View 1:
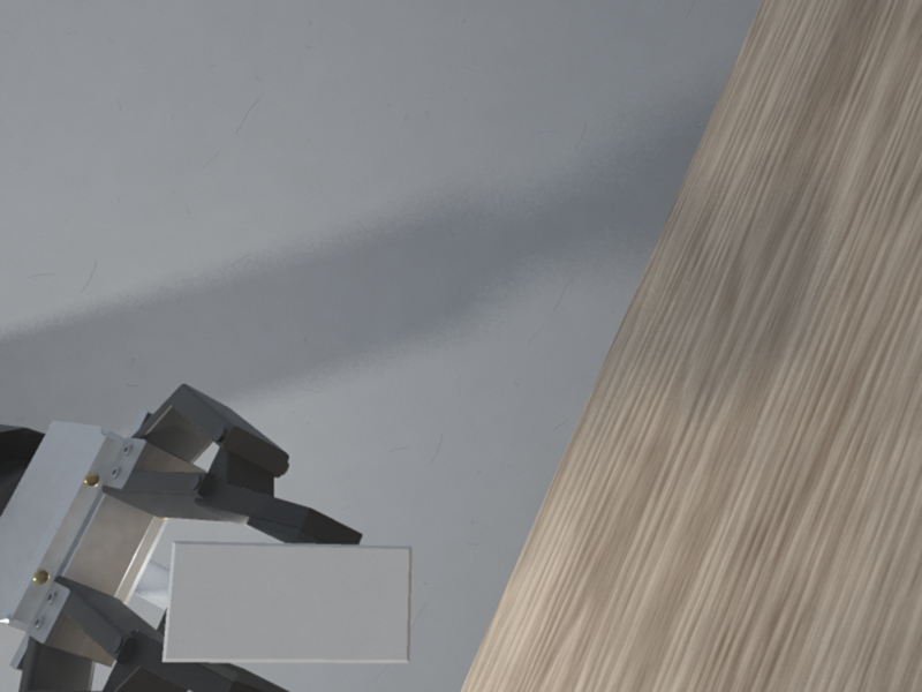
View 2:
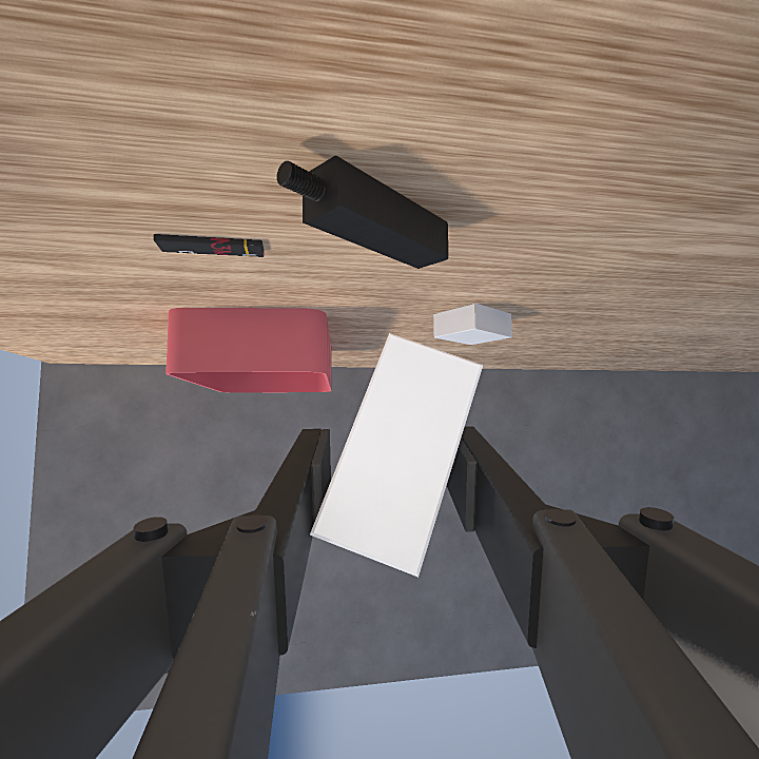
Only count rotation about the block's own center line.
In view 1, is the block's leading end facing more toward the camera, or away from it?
Toward
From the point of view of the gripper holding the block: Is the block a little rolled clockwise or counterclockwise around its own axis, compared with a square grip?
Clockwise
